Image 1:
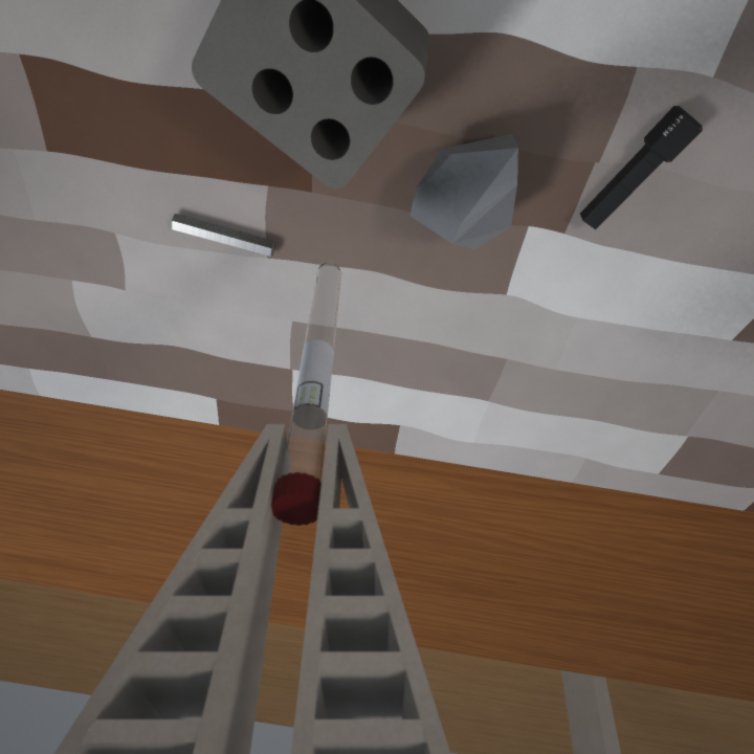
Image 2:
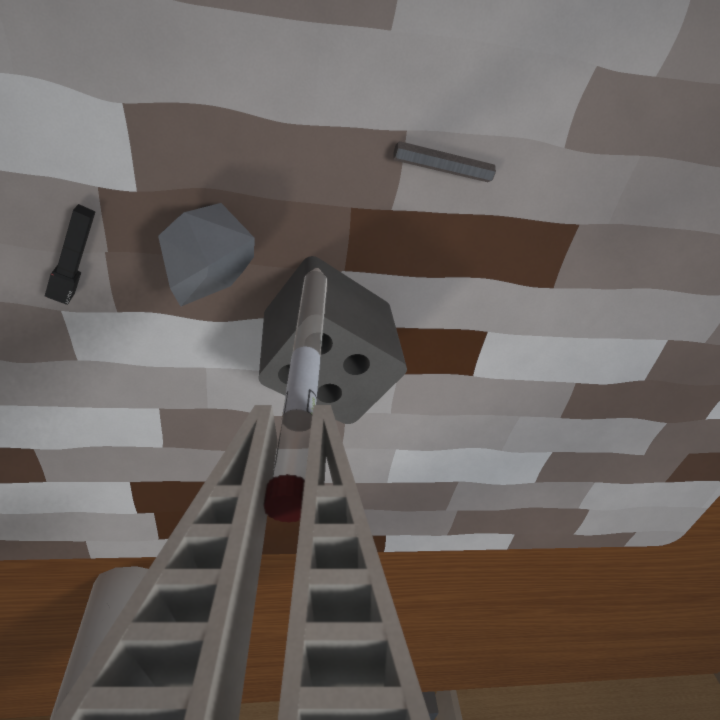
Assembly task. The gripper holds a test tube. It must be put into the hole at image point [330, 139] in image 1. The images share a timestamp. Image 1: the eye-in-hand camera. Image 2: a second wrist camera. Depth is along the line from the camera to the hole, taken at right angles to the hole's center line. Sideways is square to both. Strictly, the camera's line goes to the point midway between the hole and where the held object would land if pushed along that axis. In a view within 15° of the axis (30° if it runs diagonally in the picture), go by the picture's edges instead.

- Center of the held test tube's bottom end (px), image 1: (330, 262)
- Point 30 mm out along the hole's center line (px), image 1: (311, 178)
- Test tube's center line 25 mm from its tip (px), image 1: (325, 302)
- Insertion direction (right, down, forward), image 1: [0.10, -0.66, 0.74]
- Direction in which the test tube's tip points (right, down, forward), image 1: [0.00, -0.65, 0.76]
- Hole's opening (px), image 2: (318, 343)
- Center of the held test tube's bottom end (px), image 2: (317, 270)
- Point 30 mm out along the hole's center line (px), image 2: (321, 391)
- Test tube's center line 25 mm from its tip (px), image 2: (312, 309)
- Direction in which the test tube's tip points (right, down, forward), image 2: [0.00, -0.65, 0.76]
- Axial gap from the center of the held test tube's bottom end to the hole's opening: 6.2 mm
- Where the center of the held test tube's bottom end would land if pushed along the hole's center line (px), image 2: (316, 262)
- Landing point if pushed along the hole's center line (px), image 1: (333, 253)
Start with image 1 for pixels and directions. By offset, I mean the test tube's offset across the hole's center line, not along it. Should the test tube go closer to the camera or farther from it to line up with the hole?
Closer
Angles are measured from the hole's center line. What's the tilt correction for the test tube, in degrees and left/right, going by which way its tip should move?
5° right
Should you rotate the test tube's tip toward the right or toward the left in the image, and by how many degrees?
Toward the right, 5°
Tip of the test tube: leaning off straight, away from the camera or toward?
Away
